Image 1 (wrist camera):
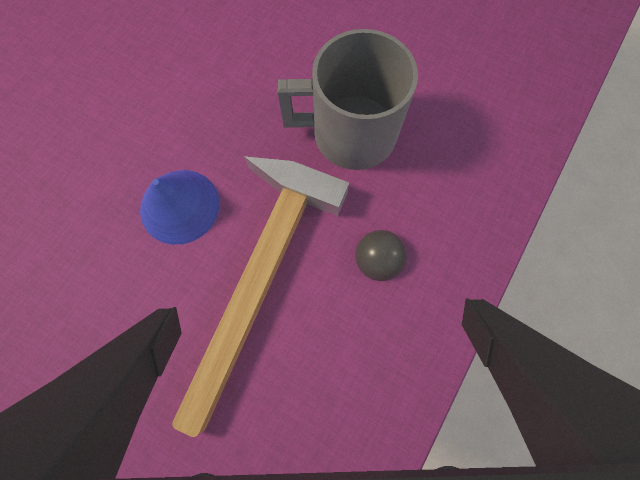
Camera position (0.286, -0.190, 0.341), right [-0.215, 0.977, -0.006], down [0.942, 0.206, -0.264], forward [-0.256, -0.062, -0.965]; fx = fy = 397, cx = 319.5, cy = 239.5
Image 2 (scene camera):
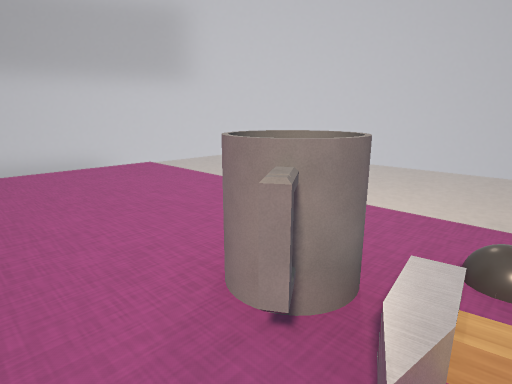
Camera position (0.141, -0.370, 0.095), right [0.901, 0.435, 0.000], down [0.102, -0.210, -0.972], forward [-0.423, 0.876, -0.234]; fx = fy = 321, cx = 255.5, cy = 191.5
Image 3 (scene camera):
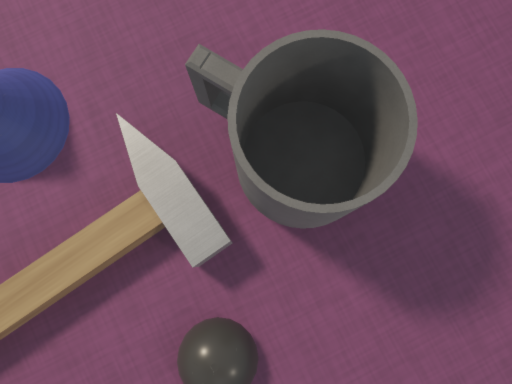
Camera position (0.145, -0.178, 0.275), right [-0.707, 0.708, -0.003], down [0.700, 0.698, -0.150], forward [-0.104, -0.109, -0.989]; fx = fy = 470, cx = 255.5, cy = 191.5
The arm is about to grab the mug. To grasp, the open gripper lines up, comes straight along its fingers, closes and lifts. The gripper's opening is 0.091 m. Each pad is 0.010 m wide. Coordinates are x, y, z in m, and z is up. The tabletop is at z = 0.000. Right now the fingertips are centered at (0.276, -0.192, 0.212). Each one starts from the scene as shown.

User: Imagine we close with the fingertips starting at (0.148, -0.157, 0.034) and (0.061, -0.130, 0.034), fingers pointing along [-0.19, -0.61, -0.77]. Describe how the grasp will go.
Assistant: The fingers miss it, and close on air.

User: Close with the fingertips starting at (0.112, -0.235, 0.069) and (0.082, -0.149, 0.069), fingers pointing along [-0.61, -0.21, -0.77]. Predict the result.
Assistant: It's held firmly, and lifts cleanly.

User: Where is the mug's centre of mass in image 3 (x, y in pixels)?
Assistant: (299, 141)

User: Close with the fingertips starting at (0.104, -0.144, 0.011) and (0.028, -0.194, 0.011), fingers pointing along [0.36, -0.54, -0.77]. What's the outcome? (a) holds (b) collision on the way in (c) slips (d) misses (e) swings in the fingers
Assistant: c

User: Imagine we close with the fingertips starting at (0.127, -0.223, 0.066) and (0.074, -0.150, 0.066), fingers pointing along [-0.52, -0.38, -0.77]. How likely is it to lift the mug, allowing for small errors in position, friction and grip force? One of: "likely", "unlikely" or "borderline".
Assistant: borderline

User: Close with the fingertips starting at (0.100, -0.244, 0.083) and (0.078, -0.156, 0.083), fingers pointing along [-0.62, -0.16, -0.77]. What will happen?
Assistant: It's held firmly, and lifts cleanly.

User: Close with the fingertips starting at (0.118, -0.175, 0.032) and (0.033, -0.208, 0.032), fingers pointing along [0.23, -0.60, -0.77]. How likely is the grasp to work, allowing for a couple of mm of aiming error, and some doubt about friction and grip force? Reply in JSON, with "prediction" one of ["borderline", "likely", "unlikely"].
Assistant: {"prediction": "likely"}

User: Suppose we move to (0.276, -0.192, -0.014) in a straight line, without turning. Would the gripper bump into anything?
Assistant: Yes

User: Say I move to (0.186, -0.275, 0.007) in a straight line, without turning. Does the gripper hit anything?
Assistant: Yes
